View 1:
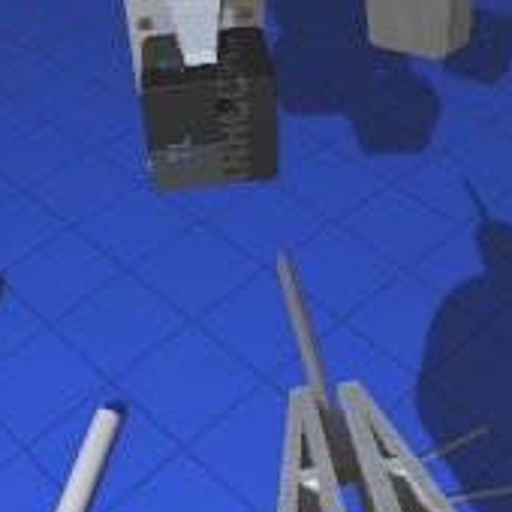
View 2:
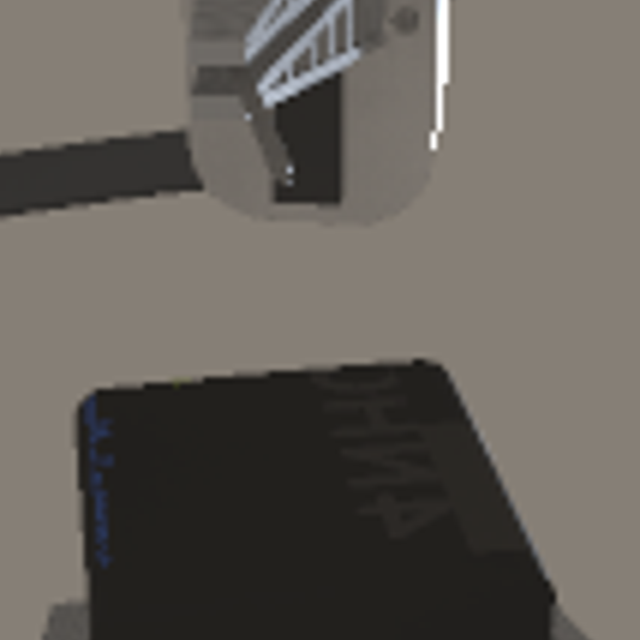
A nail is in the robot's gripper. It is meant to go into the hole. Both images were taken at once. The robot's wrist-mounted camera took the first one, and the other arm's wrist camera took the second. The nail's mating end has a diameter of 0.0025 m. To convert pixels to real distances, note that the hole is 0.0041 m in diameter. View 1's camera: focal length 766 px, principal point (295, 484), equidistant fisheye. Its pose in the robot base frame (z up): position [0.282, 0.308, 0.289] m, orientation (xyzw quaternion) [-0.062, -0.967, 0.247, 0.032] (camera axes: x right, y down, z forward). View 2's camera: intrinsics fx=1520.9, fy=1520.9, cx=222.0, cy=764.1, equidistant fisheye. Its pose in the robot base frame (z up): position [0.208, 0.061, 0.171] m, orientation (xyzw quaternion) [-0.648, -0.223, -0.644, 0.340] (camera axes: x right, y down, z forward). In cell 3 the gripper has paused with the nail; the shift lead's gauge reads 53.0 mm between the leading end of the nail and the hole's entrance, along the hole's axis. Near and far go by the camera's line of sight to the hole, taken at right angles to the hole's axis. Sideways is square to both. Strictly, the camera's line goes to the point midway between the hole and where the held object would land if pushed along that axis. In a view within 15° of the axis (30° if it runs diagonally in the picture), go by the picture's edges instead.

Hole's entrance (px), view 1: (226, 106)
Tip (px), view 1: (280, 251)
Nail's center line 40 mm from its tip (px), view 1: (334, 443)
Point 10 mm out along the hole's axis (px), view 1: (230, 130)
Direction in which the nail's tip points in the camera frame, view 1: [-0.20, -0.85, 0.49]
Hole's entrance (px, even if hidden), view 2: (365, 487)
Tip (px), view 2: (286, 184)
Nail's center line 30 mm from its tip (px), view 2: (246, 86)
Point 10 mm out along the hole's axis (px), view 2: (342, 425)
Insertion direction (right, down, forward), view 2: [0.11, 0.67, -0.73]
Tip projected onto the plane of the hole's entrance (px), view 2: (389, 427)
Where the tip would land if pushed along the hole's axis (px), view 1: (250, 97)

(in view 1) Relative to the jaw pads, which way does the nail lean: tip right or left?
Left

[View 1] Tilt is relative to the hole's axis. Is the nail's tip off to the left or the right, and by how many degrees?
The left, 3.8°

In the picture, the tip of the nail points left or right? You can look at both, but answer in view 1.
left

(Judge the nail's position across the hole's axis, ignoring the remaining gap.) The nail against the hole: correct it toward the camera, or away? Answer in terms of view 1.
away

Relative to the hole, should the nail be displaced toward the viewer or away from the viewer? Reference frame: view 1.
Away from the viewer
